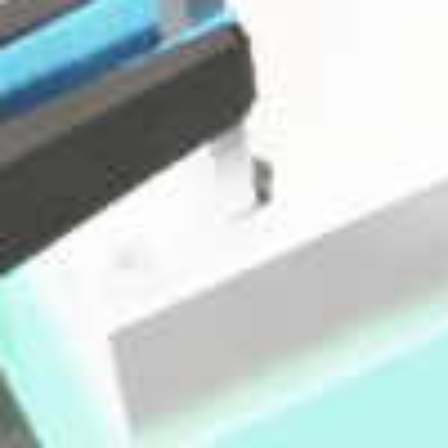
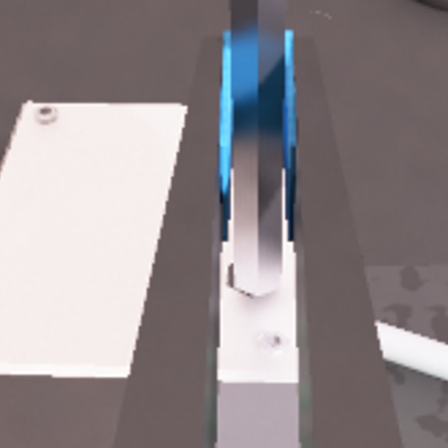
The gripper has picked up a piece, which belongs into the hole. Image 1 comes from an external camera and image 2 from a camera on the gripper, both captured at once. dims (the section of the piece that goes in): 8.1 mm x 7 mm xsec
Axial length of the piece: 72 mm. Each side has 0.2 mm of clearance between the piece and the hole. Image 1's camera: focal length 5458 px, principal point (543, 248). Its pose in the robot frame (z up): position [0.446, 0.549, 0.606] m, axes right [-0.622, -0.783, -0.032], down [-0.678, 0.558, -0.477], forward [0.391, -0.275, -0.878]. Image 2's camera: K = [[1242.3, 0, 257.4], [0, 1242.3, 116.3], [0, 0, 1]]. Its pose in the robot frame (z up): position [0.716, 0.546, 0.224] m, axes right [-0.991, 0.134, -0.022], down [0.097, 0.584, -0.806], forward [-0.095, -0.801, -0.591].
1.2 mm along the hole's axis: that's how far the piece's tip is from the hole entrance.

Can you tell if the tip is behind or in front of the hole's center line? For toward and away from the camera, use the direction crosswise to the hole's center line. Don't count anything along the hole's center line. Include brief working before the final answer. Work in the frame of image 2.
Image 2: tip at (257, 279), hole at (253, 275)
Image 1: tip at (222, 191), hole at (237, 183)
Let g be the gap along the axis, d the offset away from image 2's camera, and s the offset to the right in image 2
s ≈ 0.7 mm
In image 2 it looks -0.6 mm out along the axis: 0.72 g + 0.69 d = -0.6
In image 1 it looks -1.7 mm across the axis (right is positive): 0.92 d + 0.38 s = -1.7
Solving: g = 1.2 mm, d = -2.1 mm
=> In front

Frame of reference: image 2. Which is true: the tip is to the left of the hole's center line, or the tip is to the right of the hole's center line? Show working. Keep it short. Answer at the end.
Tip at (257, 279), hole at (253, 275)
Gap along the axis ≈ 1.2 mm
Pushed straight in, it lands at (258, 285)
Its miss has a component of 4.5 px to the right
Scale that way ≈ 6.62 px/mm
Offset = 4.5 / 6.62 = 0.7 mm
=> Right
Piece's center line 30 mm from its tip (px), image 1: (201, 54)
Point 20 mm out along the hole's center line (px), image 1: (221, 90)
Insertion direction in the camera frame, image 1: [0.03, 0.48, 0.88]
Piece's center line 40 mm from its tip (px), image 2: (257, 57)
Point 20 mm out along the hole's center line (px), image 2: (249, 173)
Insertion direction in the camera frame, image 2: [0.02, 0.81, 0.59]
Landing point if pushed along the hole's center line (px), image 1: (223, 197)
